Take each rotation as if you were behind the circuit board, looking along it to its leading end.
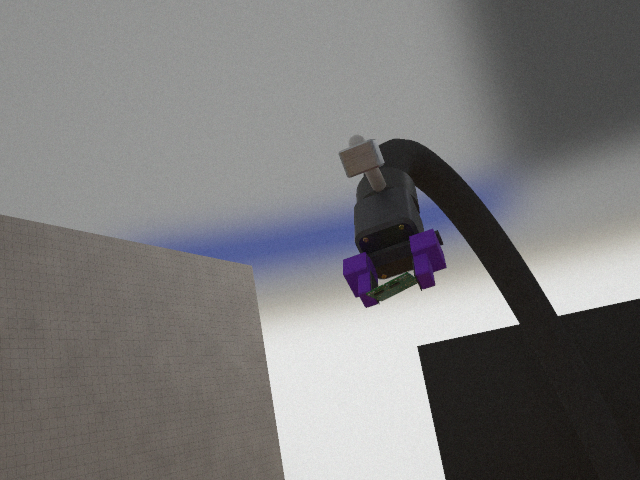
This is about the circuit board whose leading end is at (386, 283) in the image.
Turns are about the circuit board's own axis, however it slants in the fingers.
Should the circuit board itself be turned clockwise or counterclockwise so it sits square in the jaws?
counterclockwise
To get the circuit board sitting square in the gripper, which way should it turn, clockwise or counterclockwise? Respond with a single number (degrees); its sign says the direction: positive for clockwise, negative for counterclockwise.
-9
